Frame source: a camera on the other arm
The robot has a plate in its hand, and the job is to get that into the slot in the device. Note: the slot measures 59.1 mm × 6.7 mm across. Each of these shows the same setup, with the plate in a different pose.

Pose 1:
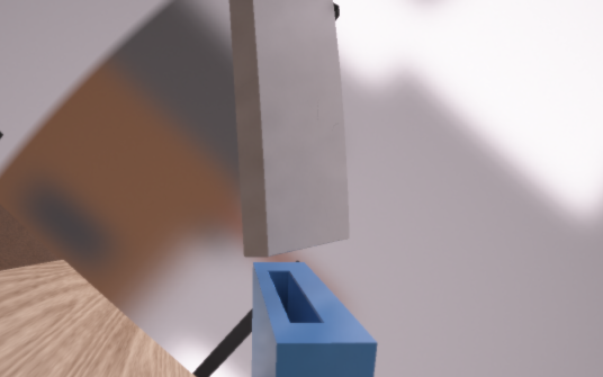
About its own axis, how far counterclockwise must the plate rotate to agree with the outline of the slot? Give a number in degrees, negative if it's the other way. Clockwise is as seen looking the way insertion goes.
+30

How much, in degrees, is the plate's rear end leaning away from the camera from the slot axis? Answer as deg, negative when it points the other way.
+3

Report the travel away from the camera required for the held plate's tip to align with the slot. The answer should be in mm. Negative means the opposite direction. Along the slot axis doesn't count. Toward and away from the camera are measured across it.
+2.1

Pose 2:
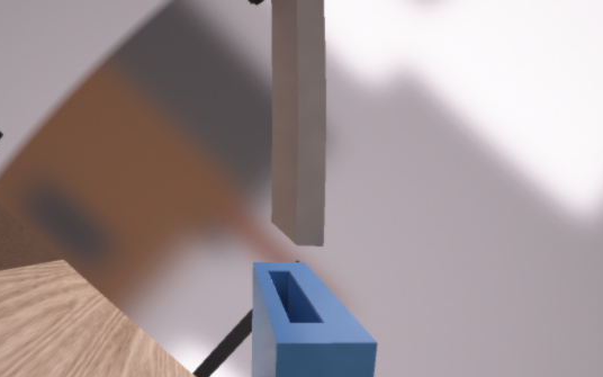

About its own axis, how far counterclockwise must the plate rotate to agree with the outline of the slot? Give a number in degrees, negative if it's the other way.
0

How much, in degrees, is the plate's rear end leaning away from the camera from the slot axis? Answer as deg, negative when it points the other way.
0

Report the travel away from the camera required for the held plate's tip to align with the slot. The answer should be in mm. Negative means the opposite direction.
0.0

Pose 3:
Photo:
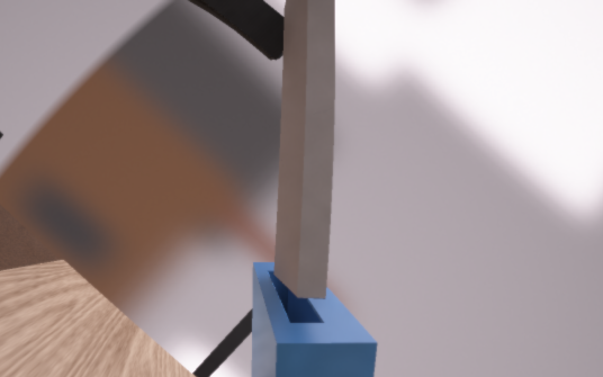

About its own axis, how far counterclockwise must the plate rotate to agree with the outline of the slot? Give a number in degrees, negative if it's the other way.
+1

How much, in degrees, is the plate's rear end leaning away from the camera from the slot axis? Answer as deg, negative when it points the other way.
+7

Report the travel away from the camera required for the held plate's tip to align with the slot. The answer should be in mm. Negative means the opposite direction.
+7.6

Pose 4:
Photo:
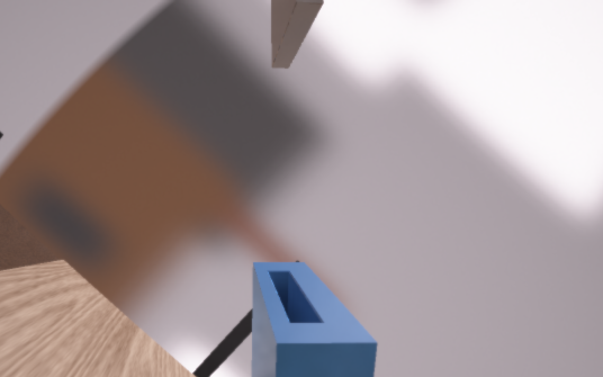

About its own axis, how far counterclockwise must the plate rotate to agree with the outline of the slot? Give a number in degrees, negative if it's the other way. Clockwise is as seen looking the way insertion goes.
0

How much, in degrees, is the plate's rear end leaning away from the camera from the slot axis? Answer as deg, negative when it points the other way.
0

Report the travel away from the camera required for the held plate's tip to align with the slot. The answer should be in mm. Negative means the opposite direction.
0.0

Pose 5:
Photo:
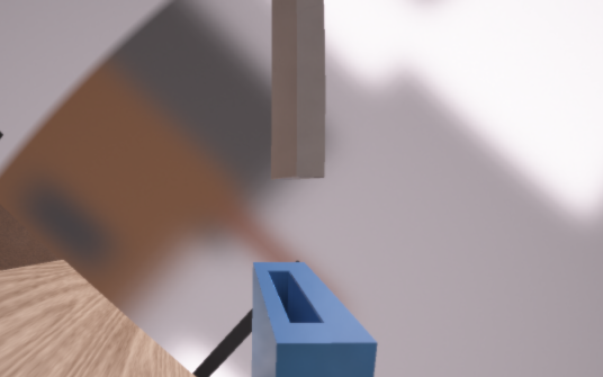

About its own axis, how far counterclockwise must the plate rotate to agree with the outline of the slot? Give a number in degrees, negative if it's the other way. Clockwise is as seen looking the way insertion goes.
0

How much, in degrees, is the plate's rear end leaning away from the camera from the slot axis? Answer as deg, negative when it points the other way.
0

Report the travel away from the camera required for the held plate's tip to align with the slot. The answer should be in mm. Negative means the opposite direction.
+0.3
